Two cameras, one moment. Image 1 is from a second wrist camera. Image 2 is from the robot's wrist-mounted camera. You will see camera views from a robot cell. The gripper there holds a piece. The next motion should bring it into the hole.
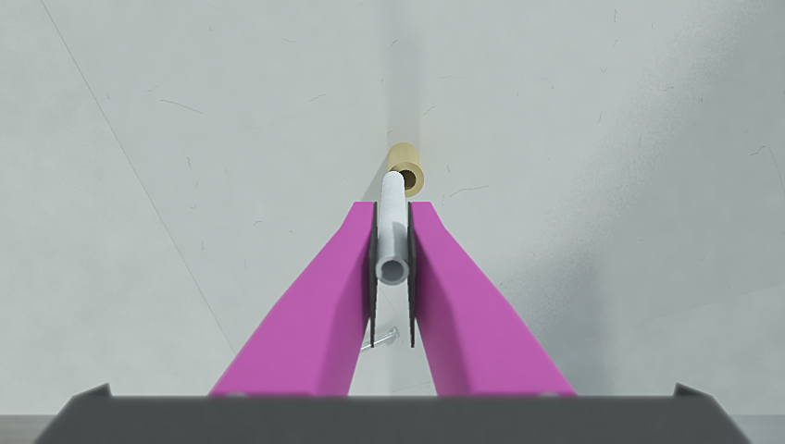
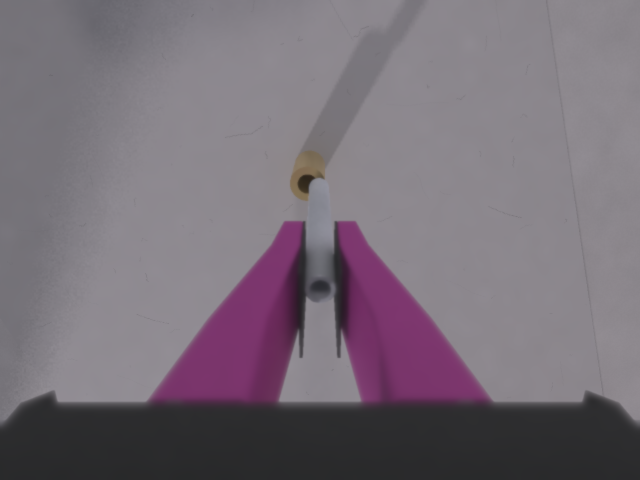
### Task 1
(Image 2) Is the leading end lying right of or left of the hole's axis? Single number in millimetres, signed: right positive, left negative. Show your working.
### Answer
Leading end at [319, 187], hole at [307, 184]
Gap along the axis ≈ 3.4 mm
Pushed straight in, it lands at [319, 185]
Its miss has a component of 11.6 px right
Scale that way ≈ 2.38 px/mm
Offset = 11.6 / 2.38 = 4.9 mm
=> +4.9
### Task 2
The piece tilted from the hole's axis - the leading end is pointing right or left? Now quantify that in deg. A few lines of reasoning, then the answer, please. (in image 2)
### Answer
Leading end at [319, 187]
50 mm back along its center line: [319, 236]
If it were straight, that would be at [317, 230]
The difference has a component of 2.7 px right
At about 3.17 px/mm, that's 2.7 / 3.17 = 0.9 mm
Its back end leans asin(0.9 / 50) = 1° that way, so its leading end points left
=> Left, 1°
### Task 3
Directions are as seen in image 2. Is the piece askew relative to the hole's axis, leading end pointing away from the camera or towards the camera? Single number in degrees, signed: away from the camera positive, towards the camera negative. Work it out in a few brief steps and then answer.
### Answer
Leading end at [319, 187]
50 mm back along its center line: [319, 236]
If it were straight, that would be at [317, 230]
The difference has a component of 6.4 px away from the camera
At about 2.96 px/mm, that's 6.4 / 2.96 = 2.2 mm
Its back end leans asin(2.2 / 50) = 3° that way, so its leading end points towards the camera
=> -3
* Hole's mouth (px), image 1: [405, 180]
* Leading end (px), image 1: [393, 181]
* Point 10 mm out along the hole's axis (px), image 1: [406, 187]
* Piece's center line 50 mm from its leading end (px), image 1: [392, 223]
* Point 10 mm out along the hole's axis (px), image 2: [306, 190]
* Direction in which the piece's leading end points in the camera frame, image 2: [-0.01, -0.41, 0.91]
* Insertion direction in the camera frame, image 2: [0.01, -0.37, 0.93]
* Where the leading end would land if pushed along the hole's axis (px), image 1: [393, 178]
